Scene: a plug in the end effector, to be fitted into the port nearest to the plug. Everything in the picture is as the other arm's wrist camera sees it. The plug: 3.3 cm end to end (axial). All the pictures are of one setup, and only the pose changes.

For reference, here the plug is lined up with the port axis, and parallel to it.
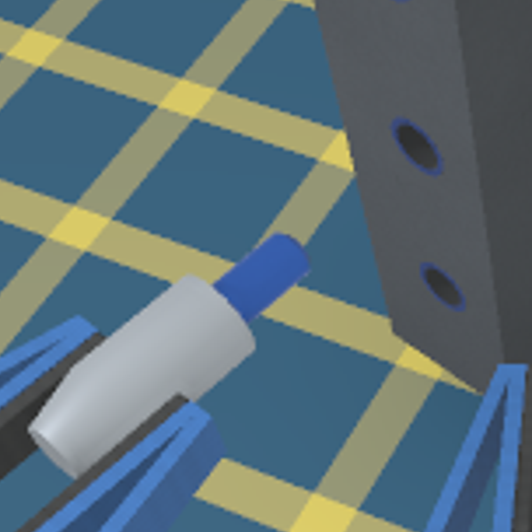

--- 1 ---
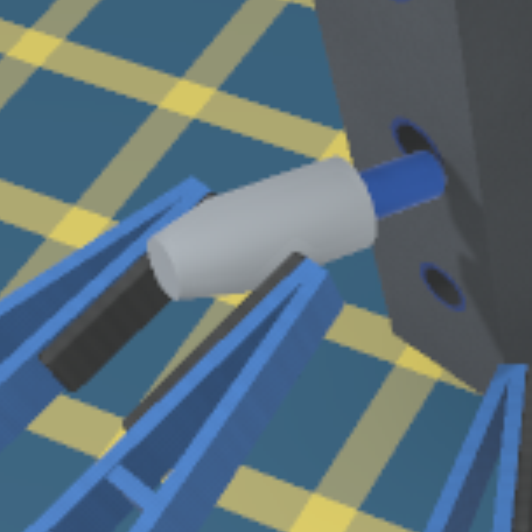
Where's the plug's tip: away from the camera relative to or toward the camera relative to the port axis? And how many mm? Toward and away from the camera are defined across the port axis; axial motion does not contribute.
Toward, 1 mm
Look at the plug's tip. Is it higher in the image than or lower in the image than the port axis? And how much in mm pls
Lower, 3 mm
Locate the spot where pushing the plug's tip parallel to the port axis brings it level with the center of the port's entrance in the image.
(440, 167)
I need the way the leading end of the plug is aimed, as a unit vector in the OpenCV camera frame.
[0.76, -0.37, 0.53]

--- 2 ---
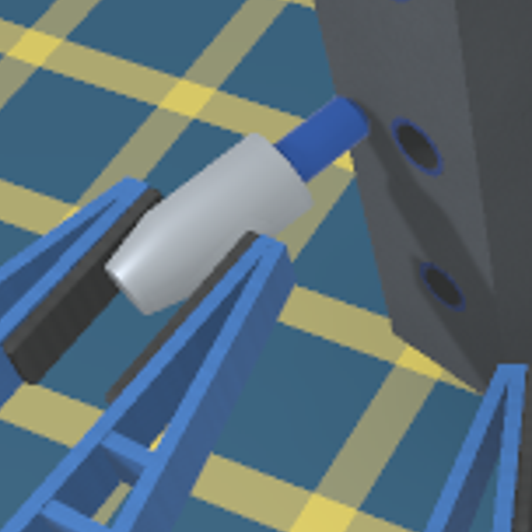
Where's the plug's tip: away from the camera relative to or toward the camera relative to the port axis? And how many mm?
Away, 5 mm
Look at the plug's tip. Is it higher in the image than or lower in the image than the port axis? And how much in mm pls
Higher, 7 mm
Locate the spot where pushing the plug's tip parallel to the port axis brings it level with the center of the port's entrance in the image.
(360, 109)
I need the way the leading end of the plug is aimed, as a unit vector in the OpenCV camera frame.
[0.71, -0.65, 0.29]

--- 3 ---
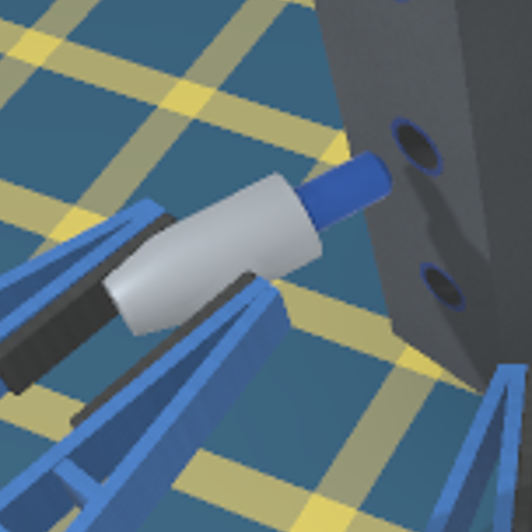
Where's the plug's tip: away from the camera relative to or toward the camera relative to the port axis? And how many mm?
Away, 4 mm
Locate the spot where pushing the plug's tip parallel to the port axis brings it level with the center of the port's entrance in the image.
(403, 153)
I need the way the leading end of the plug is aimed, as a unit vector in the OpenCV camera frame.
[0.81, -0.50, 0.32]

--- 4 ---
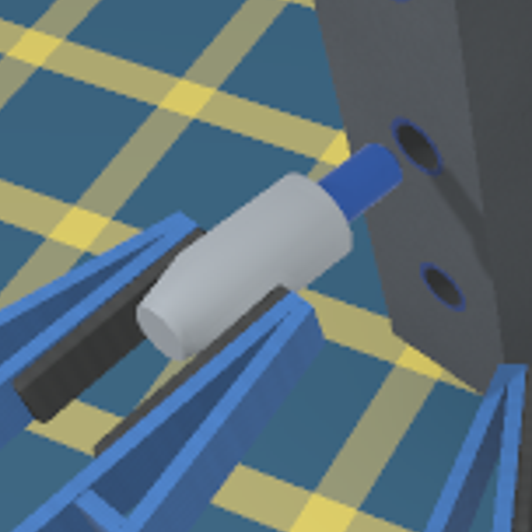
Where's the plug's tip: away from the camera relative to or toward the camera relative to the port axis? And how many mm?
Toward, 1 mm
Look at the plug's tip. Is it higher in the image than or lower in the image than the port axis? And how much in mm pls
Higher, 1 mm
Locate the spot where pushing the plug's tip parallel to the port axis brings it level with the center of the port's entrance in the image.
(415, 138)
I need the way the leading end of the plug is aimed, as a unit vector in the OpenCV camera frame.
[0.60, -0.60, 0.53]

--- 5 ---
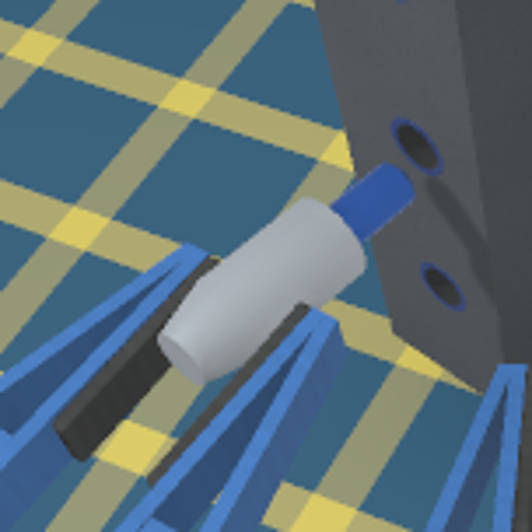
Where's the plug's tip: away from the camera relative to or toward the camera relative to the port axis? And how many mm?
Away, 2 mm
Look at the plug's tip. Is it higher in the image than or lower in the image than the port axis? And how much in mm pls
Lower, 2 mm
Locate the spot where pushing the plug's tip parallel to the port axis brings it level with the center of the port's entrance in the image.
(420, 163)
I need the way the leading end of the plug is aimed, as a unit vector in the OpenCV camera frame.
[0.61, -0.63, 0.48]

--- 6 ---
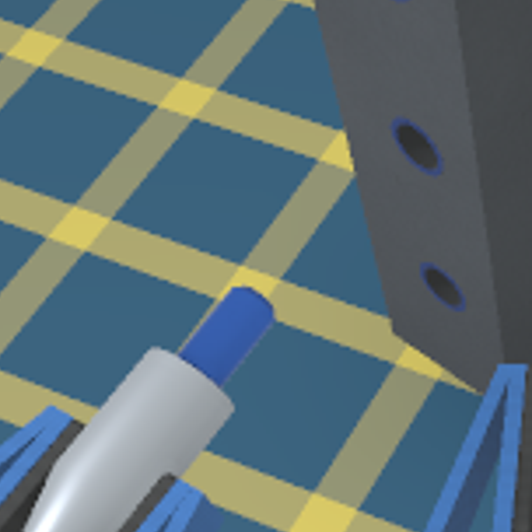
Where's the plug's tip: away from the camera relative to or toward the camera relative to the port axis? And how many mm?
Toward, 1 mm
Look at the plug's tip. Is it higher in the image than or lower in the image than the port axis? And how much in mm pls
Lower, 1 mm
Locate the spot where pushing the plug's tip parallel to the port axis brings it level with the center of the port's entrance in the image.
(426, 155)
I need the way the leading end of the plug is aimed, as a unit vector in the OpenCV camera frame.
[0.51, -0.77, 0.37]

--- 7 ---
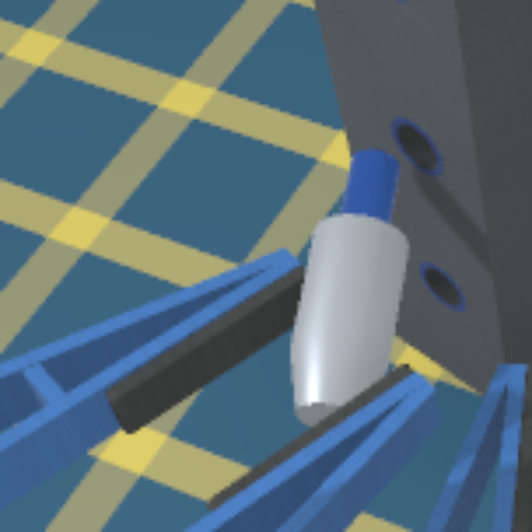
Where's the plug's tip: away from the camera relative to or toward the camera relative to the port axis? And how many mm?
Away, 3 mm
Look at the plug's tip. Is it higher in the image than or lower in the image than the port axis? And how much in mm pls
Higher, 2 mm
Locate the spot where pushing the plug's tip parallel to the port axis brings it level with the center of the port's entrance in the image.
(397, 141)
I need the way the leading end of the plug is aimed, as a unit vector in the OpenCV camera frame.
[0.07, -0.89, 0.46]
